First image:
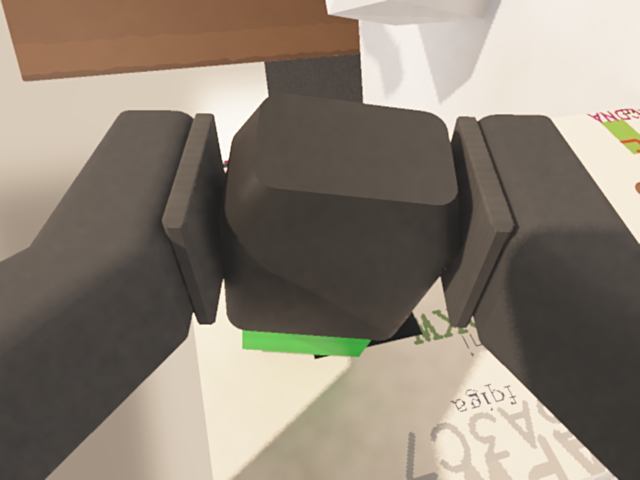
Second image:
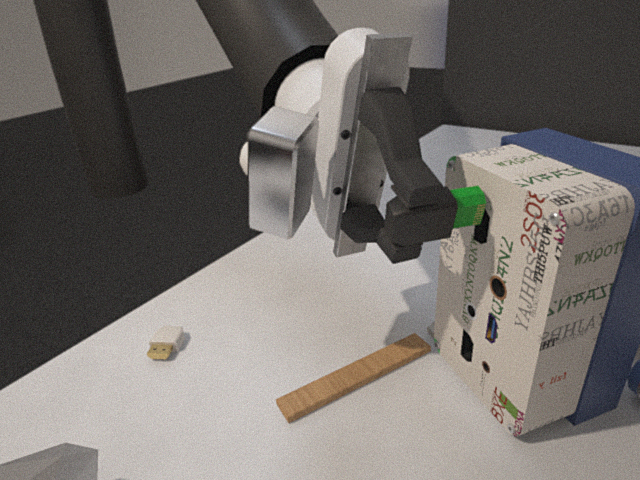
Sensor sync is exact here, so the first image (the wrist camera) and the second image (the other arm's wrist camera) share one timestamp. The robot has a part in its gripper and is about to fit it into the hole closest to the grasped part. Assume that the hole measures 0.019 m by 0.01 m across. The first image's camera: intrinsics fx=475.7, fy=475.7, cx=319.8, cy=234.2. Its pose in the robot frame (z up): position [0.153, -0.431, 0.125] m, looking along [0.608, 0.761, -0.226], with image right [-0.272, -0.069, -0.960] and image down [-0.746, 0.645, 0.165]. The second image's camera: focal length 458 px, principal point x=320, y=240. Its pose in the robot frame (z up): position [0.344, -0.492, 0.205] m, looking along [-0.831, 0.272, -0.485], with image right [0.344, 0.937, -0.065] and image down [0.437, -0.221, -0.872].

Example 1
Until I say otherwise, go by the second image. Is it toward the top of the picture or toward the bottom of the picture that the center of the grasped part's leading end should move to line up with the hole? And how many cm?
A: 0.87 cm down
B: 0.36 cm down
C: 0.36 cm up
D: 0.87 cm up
A
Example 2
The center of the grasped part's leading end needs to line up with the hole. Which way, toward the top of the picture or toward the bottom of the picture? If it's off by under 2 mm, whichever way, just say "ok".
down
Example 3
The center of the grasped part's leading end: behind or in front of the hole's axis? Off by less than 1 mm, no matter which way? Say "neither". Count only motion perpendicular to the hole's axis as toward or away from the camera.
in front
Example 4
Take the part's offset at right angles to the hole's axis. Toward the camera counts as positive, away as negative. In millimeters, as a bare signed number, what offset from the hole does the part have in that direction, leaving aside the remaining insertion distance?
5.5
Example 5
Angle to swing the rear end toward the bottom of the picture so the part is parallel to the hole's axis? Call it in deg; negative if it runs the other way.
4
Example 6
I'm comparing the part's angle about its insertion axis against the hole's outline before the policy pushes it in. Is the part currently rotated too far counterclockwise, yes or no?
No.
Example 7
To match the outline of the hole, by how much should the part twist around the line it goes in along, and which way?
Anticlockwise, 16°.
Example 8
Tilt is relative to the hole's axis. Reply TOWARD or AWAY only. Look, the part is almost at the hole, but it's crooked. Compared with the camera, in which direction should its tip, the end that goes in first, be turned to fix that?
AWAY
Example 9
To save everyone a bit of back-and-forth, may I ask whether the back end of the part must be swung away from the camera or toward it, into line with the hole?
Toward
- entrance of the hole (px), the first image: x=360, y=320
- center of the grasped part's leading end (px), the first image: x=302, y=325
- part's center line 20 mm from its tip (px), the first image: x=319, y=268
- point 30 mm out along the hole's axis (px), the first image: x=393, y=195
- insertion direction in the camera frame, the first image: [-0.07, 0.64, 0.76]
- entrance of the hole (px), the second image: x=481, y=225
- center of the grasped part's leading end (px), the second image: x=479, y=207
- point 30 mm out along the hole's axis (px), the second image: x=425, y=240
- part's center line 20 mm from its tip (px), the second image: x=437, y=214
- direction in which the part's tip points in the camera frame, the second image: [0.98, -0.17, 0.12]
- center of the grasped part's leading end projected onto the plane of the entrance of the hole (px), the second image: x=484, y=205
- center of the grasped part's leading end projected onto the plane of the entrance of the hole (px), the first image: x=301, y=333
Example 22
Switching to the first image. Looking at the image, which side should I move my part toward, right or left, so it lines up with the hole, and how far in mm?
Right, 9.3 mm
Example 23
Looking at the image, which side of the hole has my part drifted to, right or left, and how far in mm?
Left, 9.3 mm
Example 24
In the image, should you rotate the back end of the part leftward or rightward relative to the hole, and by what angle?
Leftward, 6°
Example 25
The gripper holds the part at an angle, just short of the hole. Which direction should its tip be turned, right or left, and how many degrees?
Right, 6 degrees
